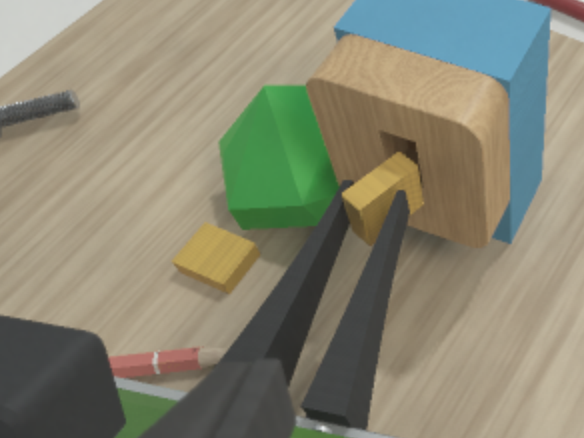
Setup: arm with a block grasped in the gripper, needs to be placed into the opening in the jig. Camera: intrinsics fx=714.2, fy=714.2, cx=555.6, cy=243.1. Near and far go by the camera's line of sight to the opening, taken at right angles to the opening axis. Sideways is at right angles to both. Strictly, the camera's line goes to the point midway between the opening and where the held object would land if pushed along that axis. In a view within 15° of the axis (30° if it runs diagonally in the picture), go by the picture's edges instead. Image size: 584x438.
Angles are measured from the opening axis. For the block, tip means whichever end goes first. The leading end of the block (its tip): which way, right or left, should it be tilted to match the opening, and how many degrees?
Left, 19°

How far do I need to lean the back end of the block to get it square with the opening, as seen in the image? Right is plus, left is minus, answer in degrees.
19°

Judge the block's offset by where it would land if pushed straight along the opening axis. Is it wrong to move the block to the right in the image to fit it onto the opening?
Yes
